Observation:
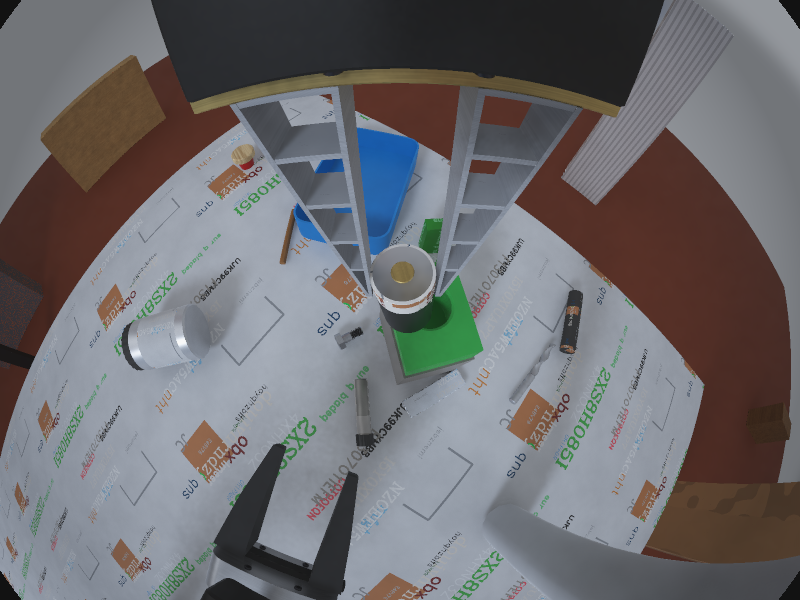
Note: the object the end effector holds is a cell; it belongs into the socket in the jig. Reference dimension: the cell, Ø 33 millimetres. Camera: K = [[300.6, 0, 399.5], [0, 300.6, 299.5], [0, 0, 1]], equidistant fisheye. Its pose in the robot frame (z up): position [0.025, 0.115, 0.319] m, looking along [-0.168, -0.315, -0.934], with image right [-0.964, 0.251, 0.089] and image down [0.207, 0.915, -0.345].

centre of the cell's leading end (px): (407, 309)
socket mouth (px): (429, 306)
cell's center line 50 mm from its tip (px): (403, 281)
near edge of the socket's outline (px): (425, 327)
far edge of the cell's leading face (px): (412, 287)
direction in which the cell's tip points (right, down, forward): [0.07, 0.33, 0.94]
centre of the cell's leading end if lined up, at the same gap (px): (431, 299)
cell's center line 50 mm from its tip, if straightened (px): (410, 281)
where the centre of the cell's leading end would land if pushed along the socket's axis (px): (407, 316)

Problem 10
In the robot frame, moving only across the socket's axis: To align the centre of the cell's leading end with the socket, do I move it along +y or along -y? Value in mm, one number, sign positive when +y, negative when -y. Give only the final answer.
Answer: -3

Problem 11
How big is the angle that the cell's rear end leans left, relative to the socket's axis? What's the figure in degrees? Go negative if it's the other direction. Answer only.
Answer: +4

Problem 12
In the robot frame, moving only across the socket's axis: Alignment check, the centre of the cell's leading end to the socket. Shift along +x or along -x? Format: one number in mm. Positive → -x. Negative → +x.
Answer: +18

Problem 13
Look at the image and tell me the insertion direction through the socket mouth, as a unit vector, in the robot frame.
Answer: [-0.09, 0.00, -1.00]

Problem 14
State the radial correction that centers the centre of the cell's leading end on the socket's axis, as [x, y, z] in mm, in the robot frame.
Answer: [-17.8, -3.2, 1.6]

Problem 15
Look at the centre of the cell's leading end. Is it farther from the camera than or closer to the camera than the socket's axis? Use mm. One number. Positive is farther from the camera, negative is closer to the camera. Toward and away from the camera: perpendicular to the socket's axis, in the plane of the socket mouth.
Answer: -11

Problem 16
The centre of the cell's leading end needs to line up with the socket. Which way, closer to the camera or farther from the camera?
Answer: farther

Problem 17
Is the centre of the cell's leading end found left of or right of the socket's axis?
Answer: left
